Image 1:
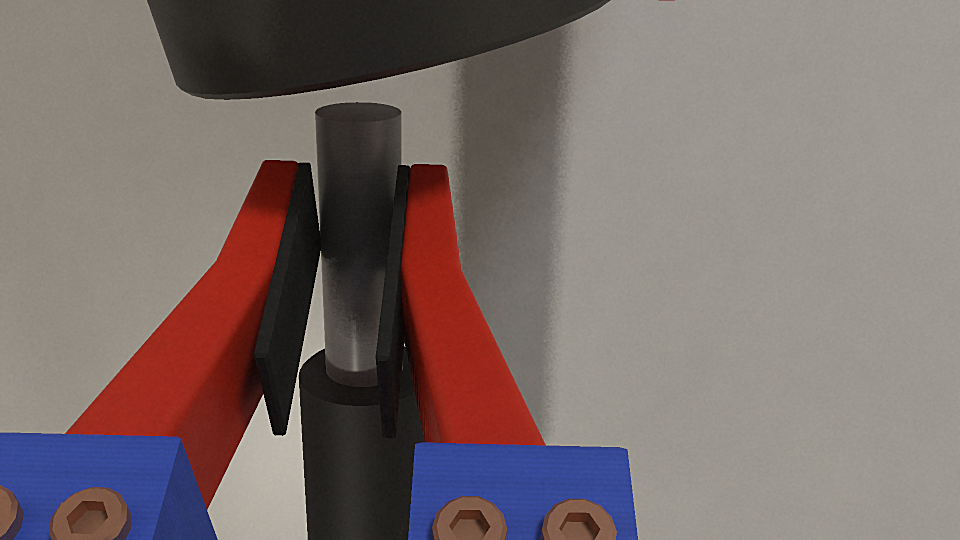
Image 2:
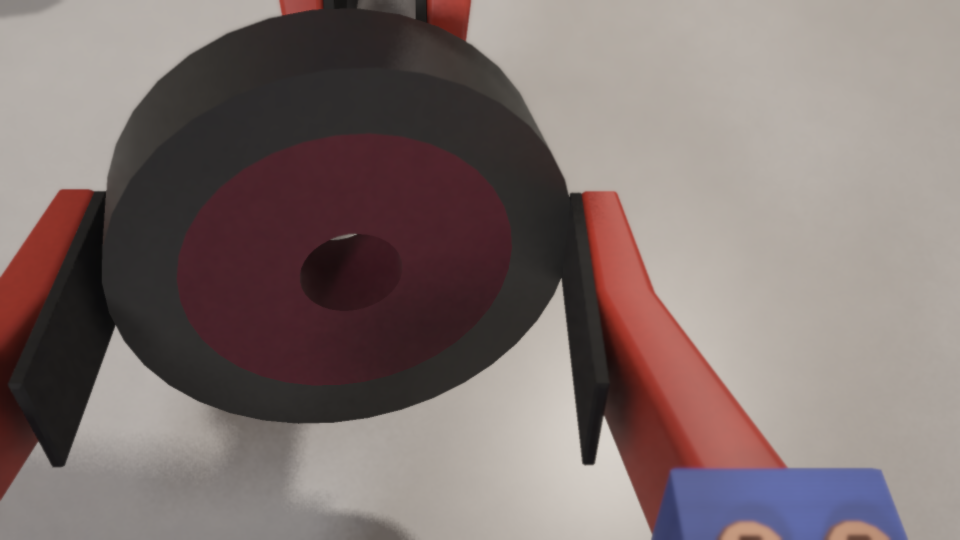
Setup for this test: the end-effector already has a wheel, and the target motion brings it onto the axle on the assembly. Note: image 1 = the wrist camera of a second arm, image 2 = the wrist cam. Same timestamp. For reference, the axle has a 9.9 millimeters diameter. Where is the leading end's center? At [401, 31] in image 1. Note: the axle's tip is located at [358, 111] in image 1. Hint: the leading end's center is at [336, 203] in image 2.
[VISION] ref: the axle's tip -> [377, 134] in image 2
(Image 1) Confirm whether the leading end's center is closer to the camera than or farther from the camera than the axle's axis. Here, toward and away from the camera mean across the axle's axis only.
Farther
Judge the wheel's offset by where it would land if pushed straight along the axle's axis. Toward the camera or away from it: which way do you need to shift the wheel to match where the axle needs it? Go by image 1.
Toward
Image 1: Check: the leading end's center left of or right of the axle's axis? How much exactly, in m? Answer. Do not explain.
0.005 m right
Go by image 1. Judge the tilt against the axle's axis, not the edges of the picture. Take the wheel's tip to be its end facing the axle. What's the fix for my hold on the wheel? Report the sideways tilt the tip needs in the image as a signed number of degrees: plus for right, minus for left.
-13°
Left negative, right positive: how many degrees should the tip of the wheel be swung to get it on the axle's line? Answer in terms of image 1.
-13°
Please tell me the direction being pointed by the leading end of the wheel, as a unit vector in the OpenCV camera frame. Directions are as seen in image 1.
[0.21, 0.89, 0.40]
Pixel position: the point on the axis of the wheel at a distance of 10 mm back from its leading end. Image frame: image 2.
[348, 257]
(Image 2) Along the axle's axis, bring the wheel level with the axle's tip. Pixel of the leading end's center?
[342, 160]
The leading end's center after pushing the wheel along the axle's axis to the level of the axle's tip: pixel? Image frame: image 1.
[401, 104]
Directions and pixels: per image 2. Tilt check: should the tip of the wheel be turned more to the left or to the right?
right
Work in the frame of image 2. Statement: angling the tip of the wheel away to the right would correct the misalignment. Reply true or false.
true
